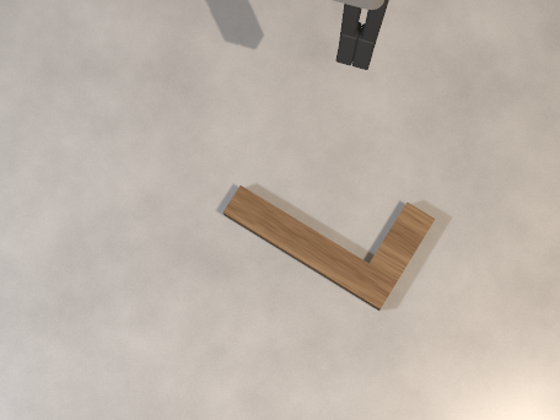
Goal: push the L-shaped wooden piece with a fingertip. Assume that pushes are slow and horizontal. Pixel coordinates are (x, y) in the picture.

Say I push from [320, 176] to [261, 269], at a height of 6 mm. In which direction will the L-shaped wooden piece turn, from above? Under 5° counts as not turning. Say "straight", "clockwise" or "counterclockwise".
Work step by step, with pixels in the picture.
In the picture, it goes mostly down.
The center of mass is at [335, 246].
The push's line passes left of the center of mass.
Pushing down, left of the center of mass, turns it counterclockwise.
Answer: counterclockwise
